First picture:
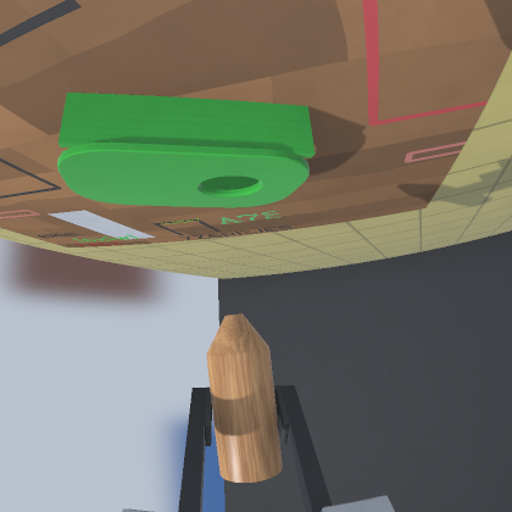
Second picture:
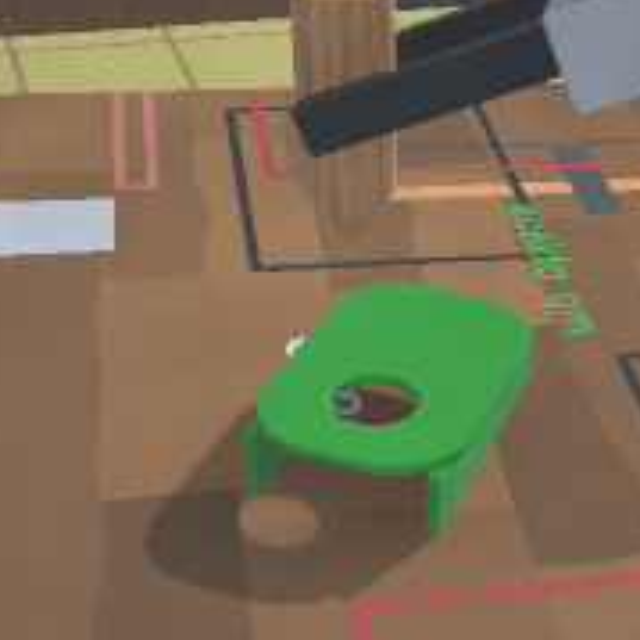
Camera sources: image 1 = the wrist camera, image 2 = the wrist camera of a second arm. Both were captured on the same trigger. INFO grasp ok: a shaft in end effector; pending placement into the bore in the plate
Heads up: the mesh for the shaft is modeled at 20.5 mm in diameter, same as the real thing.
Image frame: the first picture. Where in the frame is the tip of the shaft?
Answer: (233, 314)

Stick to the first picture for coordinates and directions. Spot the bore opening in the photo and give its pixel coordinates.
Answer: (230, 187)

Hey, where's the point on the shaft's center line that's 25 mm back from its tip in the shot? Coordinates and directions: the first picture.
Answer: (241, 387)

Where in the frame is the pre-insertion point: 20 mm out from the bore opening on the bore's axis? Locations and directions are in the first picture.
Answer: (232, 245)

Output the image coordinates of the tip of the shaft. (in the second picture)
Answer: (350, 234)

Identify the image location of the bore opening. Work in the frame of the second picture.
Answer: (373, 398)

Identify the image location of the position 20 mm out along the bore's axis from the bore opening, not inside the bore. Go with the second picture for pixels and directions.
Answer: (372, 327)

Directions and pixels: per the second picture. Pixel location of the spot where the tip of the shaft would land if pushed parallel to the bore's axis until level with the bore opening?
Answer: (353, 396)

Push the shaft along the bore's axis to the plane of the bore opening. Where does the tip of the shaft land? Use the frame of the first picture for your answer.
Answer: (229, 191)

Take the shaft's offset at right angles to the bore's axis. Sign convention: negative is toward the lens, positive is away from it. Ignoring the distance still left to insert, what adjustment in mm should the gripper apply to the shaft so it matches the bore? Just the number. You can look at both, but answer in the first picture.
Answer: -4.8

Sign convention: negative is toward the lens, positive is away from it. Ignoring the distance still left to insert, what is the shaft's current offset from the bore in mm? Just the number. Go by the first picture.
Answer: 4.8

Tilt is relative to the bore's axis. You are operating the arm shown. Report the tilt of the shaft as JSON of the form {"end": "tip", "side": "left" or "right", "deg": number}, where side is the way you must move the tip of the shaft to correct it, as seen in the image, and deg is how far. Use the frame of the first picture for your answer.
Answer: {"end": "tip", "side": "right", "deg": 4}

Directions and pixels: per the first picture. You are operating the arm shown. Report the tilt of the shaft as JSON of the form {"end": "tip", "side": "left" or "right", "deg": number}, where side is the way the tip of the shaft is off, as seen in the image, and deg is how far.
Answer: {"end": "tip", "side": "left", "deg": 4}
